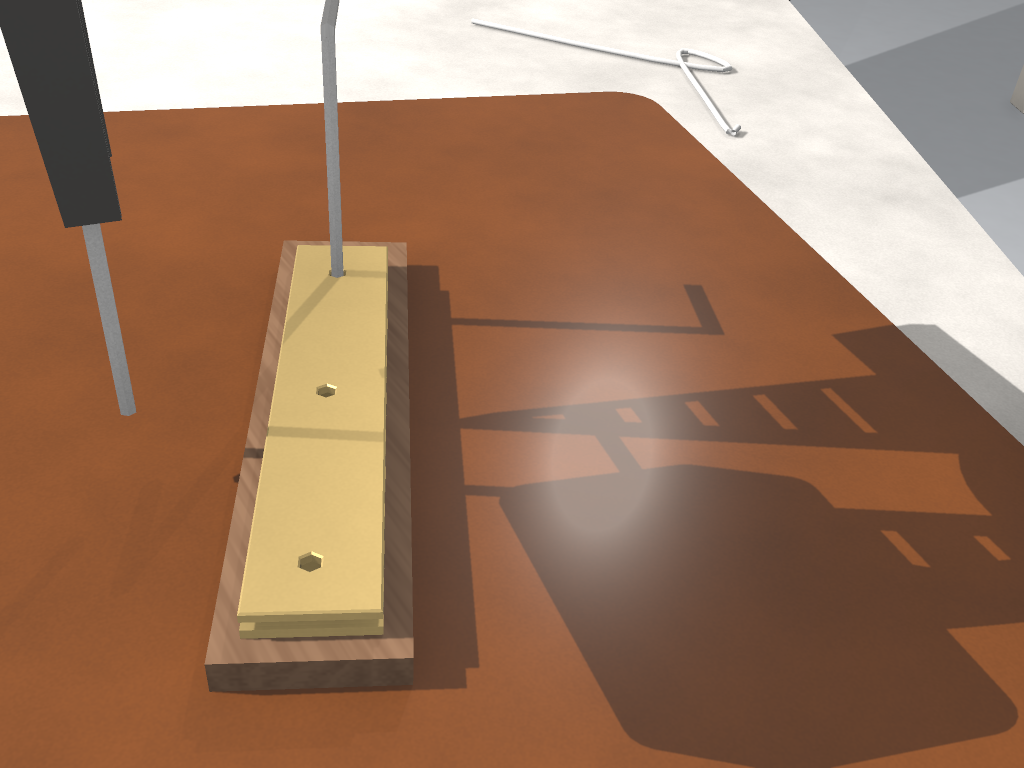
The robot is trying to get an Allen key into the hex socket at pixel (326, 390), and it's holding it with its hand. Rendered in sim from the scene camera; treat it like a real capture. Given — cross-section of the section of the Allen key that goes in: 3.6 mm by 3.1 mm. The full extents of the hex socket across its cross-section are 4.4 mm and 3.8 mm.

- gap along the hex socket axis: 3.2 mm
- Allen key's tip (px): (128, 411)
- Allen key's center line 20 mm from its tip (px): (112, 333)
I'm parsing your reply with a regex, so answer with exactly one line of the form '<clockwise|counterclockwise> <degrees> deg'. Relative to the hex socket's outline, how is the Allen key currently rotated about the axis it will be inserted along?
counterclockwise 16 deg
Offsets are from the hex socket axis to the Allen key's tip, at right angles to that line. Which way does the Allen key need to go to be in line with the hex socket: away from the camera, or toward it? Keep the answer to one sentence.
It needs to go away from the camera.
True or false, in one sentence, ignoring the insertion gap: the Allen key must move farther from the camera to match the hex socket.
True, it must move farther from the camera.
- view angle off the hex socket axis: 53 deg
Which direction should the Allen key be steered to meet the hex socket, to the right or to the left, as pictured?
It should be steered to the right.
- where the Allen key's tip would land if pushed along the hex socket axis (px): (130, 423)
